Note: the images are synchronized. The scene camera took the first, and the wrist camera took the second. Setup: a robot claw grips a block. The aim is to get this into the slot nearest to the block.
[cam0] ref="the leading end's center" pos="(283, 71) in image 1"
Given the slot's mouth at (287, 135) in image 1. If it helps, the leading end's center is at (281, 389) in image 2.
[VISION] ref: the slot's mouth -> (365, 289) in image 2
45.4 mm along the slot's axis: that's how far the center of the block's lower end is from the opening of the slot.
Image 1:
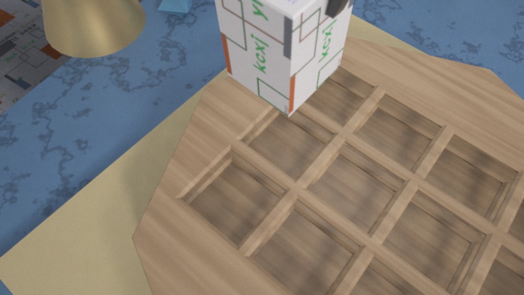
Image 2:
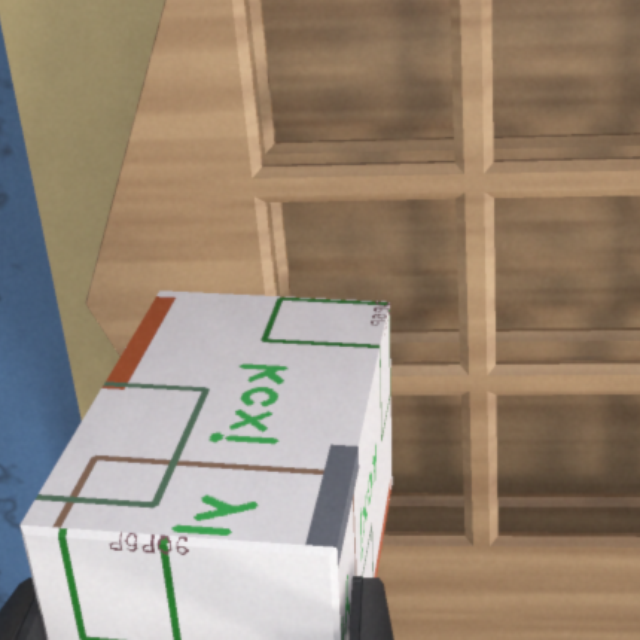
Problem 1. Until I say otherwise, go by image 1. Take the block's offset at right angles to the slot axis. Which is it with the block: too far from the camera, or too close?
Too far from the camera, 8.1 mm.
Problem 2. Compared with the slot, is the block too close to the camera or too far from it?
Too far
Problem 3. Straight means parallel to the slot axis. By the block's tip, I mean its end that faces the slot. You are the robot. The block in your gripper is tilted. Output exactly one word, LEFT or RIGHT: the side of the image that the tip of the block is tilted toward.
RIGHT
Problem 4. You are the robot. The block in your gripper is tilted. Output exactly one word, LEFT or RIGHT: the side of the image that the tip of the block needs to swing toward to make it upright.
LEFT
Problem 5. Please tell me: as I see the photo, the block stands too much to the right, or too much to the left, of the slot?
Too much to the left
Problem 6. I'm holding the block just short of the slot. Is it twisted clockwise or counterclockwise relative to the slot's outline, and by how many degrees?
Clockwise, 3 degrees.
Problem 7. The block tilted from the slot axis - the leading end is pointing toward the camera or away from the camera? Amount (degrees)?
2 deg away
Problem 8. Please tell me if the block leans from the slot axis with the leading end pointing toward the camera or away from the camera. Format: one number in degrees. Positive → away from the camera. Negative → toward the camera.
+2
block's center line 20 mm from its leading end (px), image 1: (284, 42)
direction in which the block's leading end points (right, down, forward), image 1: [0.04, 0.49, 0.87]
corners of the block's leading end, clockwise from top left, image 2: (165, 292), (385, 303), (388, 478), (188, 465)
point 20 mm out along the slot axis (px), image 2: (355, 334)
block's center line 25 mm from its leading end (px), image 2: (249, 482)
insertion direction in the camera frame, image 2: [0.06, -0.41, 0.91]
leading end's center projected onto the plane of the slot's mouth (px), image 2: (316, 276)
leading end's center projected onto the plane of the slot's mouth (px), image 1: (277, 122)
